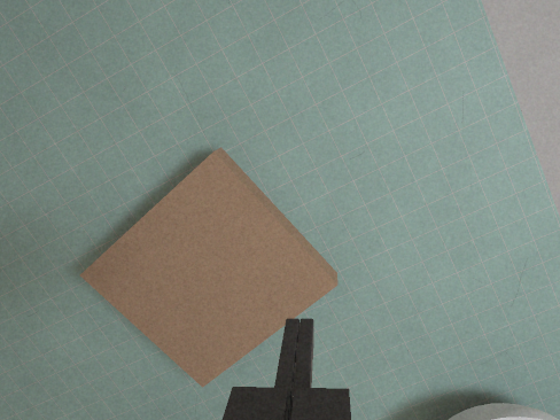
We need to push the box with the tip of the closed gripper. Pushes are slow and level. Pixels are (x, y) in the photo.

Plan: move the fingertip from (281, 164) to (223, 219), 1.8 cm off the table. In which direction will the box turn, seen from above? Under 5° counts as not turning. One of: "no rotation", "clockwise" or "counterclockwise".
counterclockwise
